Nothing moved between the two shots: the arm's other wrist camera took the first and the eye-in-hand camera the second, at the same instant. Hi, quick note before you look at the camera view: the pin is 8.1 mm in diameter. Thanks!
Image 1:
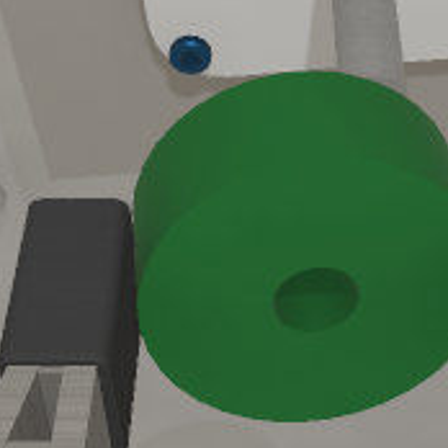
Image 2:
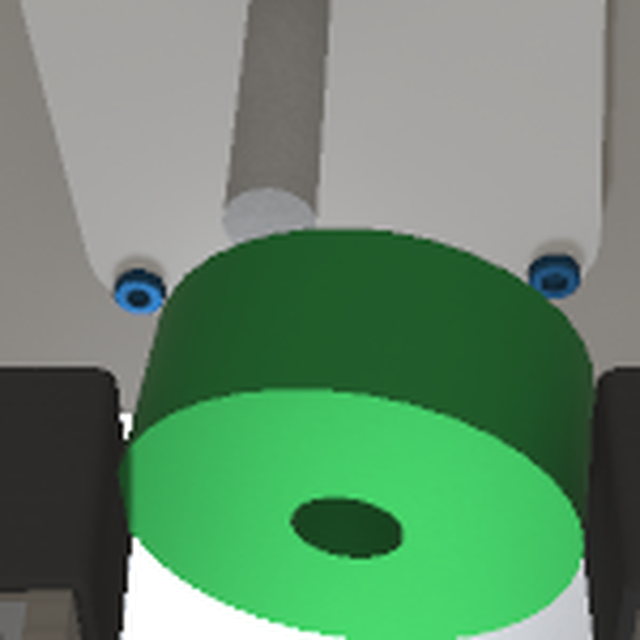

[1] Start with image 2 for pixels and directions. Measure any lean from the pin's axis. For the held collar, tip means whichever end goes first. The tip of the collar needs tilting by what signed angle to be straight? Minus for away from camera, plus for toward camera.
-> -6°
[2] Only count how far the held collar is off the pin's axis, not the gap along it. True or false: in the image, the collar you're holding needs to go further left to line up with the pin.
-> True
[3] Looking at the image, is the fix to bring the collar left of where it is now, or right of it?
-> The fix is to bring it left.
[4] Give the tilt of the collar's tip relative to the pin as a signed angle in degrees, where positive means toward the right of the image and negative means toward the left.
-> +6°
